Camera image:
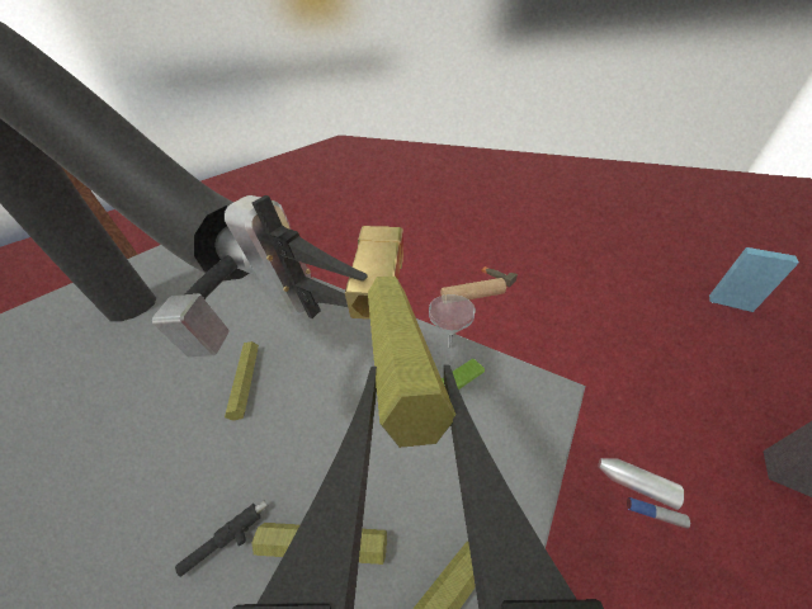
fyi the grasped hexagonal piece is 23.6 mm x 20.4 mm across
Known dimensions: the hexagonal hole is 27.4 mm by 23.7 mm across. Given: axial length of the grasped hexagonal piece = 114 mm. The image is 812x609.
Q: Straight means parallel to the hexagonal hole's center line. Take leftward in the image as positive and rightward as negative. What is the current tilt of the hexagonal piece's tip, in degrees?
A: 7°
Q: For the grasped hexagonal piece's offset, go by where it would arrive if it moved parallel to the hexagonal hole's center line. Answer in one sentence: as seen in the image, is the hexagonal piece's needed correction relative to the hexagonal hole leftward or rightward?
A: Its needed correction is leftward.
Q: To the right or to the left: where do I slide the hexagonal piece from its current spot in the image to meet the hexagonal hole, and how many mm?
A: To the left, 8.9 mm
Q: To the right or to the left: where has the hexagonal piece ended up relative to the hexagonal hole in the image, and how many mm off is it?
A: To the right, 8.9 mm
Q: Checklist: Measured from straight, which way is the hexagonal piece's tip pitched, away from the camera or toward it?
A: The tip is pitched 28° away from the camera.
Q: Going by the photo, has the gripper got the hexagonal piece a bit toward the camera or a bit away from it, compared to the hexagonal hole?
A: A bit toward the camera, 27.0 mm.
